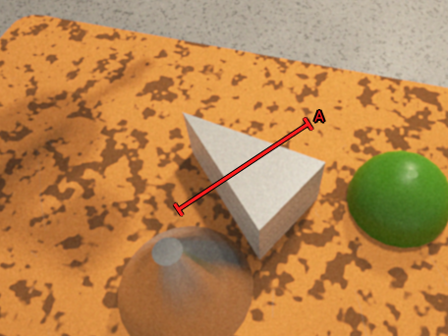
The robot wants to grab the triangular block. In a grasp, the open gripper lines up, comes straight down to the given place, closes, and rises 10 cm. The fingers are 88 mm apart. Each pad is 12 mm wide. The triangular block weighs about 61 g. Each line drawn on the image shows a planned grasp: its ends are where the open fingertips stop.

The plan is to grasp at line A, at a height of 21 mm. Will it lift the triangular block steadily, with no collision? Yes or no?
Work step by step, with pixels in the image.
Open fingertips: (178, 209) and (308, 123)
Way in: clear.
The fingers overlap it by 15 mm from their tips.
Width at the pads: 28 mm
Once gripped, the pads press on it about 20° from head-on.
Weight: about 61 g
Center of mass: (254, 183), 10 mm horizontally from the middle of where it's gripped
The pads can hold that.
Answer: Yes
